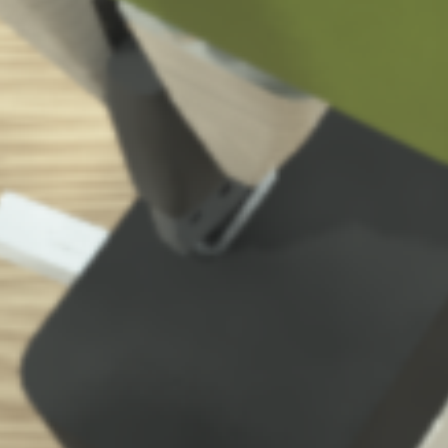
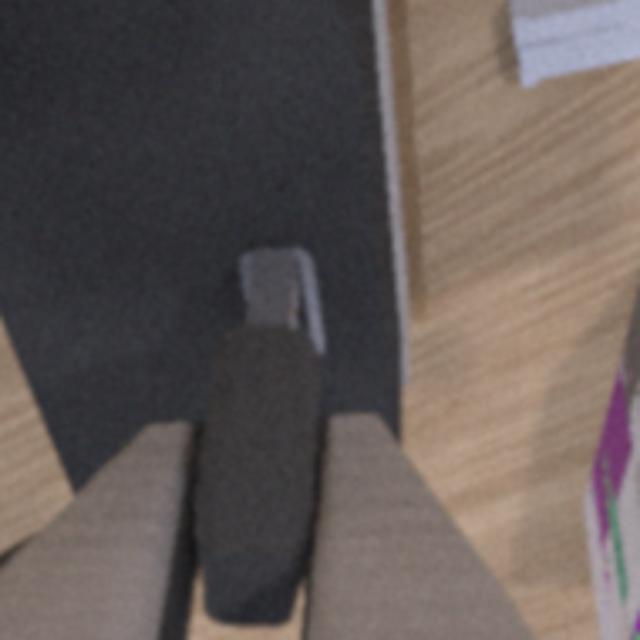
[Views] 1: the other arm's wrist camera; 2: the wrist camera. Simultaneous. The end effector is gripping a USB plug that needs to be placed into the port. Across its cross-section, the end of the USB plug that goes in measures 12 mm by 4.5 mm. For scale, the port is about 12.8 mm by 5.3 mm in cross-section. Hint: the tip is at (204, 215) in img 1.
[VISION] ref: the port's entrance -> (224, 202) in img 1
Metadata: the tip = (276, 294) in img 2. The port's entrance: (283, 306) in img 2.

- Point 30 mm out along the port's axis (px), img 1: (186, 84)
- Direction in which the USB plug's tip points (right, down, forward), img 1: [0.13, 0.61, 0.78]
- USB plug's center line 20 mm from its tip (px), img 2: (262, 437)
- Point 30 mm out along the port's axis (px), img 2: (259, 516)
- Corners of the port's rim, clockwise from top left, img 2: (249, 260), (299, 256), (314, 349), (268, 352)
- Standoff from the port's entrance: 2.9 mm
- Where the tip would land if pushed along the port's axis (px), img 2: (278, 277)
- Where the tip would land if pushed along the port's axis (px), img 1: (207, 225)
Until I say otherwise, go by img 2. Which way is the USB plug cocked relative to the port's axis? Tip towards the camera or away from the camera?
Towards
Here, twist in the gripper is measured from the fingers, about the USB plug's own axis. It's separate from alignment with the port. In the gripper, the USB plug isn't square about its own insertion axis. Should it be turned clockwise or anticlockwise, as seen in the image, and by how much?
anticlockwise, 9°
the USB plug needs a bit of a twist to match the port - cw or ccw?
ccw
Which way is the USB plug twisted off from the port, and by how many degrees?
Clockwise, 9°
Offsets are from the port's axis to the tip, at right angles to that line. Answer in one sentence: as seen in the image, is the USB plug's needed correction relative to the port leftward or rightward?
Its needed correction is rightward.
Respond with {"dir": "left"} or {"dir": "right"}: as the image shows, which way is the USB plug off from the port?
{"dir": "left"}
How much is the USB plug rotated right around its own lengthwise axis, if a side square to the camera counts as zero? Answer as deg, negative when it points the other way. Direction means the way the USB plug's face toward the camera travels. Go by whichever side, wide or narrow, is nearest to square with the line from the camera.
-4
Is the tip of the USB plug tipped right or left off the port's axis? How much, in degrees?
1° left
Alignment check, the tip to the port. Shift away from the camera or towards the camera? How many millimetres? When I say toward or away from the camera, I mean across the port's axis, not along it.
3.8 mm away
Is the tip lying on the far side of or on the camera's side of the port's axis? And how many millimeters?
3.8 mm to the camera's side
